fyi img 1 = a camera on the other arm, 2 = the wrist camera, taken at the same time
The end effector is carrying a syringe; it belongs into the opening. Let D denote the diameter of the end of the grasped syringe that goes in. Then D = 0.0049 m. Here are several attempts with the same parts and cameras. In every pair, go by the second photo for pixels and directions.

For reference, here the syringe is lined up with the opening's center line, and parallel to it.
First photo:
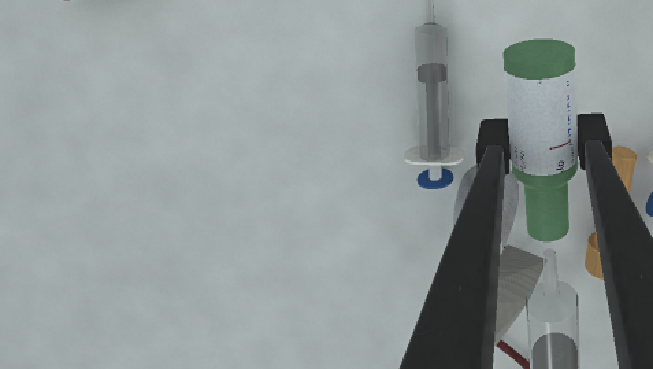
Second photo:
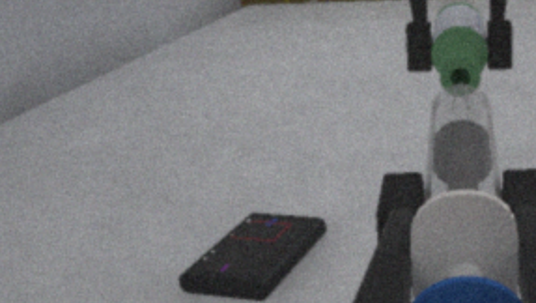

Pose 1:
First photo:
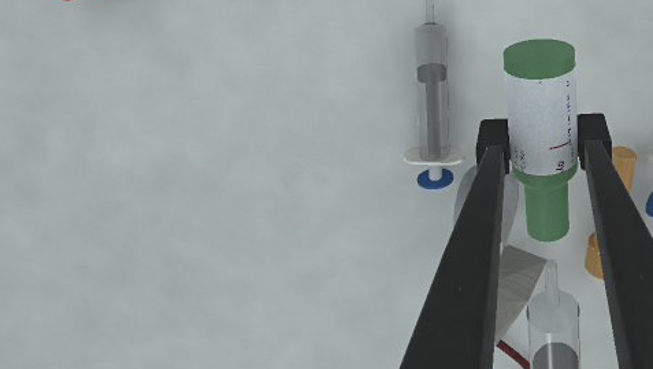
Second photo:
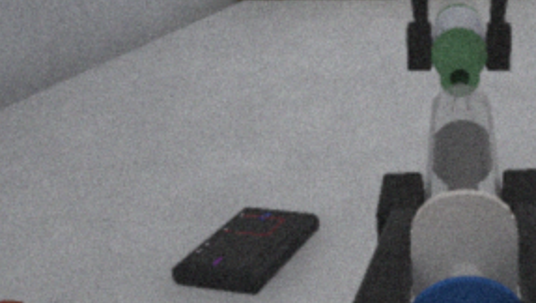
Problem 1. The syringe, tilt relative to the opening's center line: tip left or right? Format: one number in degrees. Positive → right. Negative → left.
0
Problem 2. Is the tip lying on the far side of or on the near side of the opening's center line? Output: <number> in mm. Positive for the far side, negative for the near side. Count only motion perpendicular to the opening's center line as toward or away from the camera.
-1.3
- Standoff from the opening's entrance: 12.7 mm

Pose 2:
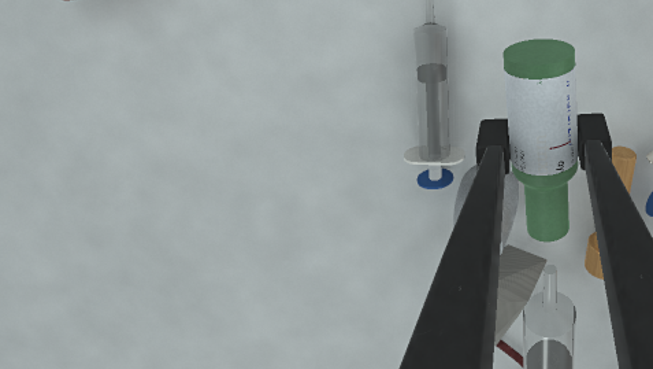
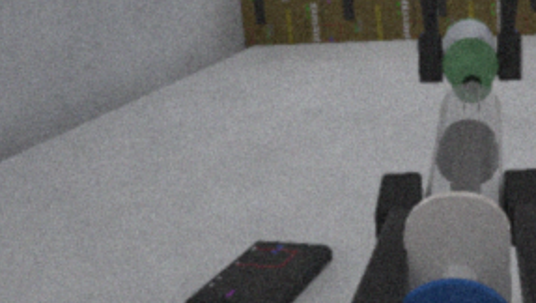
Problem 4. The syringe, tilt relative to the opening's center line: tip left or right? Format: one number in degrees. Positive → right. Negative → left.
3
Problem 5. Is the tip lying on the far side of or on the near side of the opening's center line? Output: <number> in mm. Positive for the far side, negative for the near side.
-3.1
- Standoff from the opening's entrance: 13.2 mm

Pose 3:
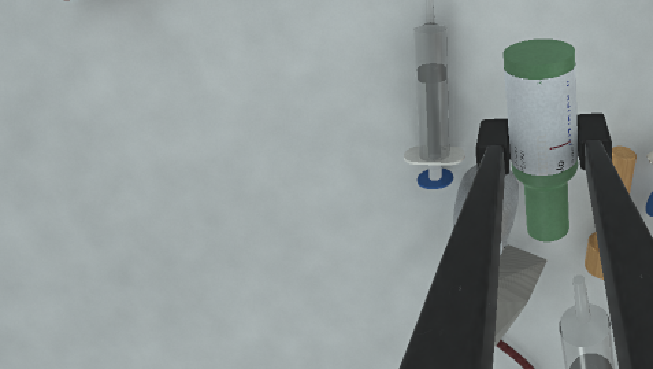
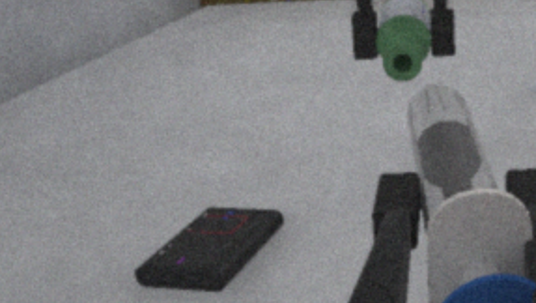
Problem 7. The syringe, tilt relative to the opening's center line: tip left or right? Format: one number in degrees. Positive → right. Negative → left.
-4
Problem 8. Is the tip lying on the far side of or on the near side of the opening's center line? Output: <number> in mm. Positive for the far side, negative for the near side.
0.8
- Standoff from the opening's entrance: 22.1 mm

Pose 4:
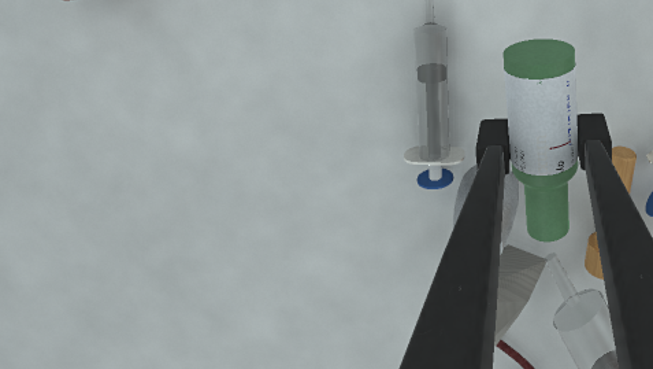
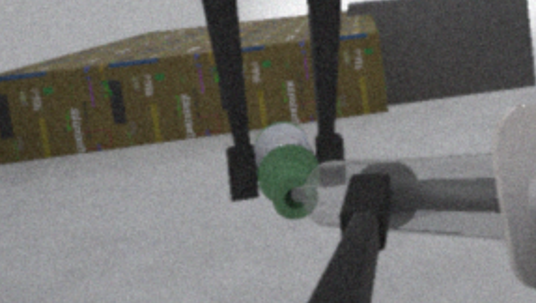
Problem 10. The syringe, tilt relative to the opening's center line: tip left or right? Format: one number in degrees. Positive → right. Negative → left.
-26
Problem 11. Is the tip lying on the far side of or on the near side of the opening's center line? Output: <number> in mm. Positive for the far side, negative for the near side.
-3.8
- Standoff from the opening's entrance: 7.8 mm
